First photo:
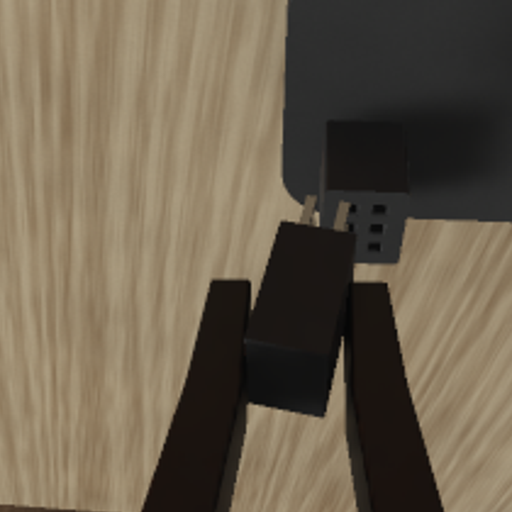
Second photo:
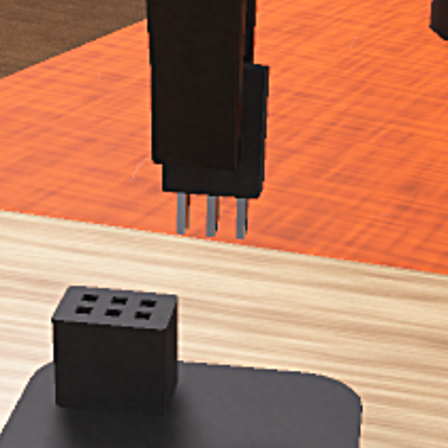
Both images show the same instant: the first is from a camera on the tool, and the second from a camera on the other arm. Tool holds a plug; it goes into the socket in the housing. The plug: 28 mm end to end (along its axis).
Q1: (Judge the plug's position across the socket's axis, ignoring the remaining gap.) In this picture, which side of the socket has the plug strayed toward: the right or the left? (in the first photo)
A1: It has strayed toward the left.
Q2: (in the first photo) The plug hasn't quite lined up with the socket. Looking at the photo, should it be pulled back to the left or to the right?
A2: It should be pulled back to the right.
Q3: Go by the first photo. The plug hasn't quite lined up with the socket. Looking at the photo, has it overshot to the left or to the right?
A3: It has overshot to the left.
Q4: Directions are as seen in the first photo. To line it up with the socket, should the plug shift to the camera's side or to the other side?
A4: the other side
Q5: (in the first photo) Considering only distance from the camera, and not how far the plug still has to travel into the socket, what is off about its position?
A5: It is too close to the camera
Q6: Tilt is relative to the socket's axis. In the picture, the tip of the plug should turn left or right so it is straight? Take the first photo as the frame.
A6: left
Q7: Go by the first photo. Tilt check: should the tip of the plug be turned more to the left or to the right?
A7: left
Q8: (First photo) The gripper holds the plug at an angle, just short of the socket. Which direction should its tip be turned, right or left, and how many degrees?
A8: Left, 11 degrees
